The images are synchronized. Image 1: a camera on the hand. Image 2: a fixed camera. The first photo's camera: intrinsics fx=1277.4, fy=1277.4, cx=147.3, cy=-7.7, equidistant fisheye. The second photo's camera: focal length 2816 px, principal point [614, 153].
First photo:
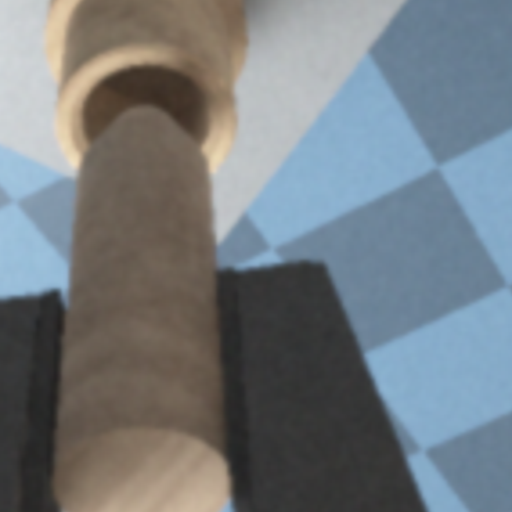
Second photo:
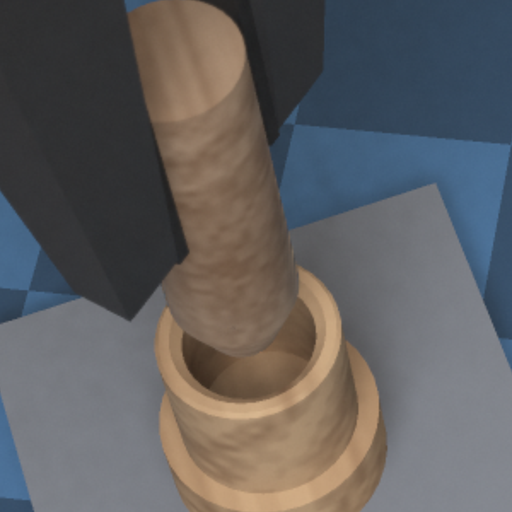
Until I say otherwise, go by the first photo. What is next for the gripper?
It's lined up and straight, so guide it straight in.
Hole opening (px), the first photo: [146, 126]
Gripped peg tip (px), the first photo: [144, 134]
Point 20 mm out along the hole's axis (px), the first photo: [145, 263]
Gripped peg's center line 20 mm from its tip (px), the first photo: [143, 274]
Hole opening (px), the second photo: [247, 334]
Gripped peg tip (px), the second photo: [243, 327]
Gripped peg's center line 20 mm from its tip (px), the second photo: [211, 209]
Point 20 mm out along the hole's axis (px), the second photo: [215, 217]
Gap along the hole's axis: 0.1 cm
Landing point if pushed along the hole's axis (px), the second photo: [246, 335]
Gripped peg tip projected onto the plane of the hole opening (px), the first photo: [144, 126]
